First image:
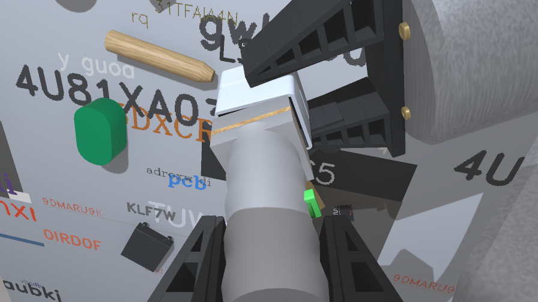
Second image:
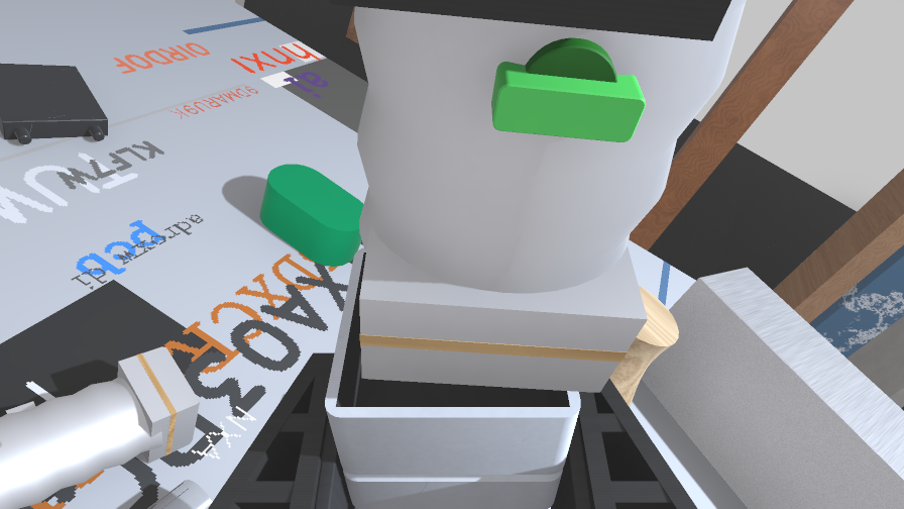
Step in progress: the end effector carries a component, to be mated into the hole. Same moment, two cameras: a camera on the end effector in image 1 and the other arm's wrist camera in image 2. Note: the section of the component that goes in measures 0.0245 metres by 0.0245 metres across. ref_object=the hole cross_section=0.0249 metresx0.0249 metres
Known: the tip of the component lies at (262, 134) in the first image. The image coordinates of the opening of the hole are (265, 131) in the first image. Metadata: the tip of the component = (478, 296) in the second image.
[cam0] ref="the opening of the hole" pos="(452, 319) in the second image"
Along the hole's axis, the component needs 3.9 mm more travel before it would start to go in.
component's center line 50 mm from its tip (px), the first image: (275, 275)
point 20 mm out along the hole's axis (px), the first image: (264, 178)
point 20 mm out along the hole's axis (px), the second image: (452, 182)
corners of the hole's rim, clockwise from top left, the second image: (363, 252), (541, 252), (570, 407), (335, 407)
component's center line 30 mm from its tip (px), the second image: (534, 60)
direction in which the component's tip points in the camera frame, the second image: [-0.11, 0.65, 0.75]
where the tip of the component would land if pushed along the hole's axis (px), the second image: (477, 319)
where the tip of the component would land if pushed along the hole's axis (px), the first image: (262, 126)

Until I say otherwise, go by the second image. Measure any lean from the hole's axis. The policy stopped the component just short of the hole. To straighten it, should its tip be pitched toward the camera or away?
Its tip should be pitched toward the camera.

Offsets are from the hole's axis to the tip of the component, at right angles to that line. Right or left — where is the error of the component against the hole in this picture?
Right

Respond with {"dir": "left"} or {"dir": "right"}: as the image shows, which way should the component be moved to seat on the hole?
{"dir": "left"}

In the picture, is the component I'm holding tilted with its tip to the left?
Yes

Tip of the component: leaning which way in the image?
Left

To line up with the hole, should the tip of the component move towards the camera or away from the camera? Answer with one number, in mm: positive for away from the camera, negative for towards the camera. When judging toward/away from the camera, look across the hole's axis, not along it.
-0.1

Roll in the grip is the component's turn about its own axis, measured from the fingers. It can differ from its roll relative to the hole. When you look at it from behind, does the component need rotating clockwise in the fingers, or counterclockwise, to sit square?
clockwise

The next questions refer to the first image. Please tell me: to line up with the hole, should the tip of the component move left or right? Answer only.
right

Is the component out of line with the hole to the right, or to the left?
left

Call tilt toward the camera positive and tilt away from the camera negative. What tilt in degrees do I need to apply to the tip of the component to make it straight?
+8°

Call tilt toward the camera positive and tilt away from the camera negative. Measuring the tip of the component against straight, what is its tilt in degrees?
-8°

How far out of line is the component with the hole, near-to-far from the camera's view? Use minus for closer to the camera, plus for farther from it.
-2.8 mm
